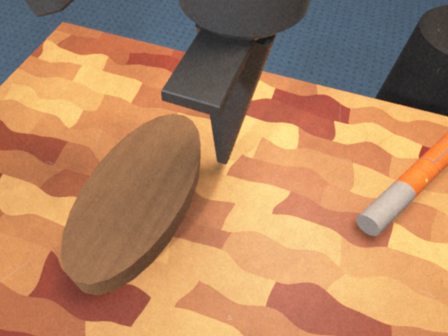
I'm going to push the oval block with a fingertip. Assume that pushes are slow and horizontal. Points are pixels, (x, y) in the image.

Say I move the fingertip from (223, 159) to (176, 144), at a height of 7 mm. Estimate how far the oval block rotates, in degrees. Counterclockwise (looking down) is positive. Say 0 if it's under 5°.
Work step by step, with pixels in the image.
In the image, it goes mostly left.
The center of mass is at (139, 194).
The push's line passes above the center of mass.
Pushing left, above the center of mass, turns it counterclockwise.
Answer: 18
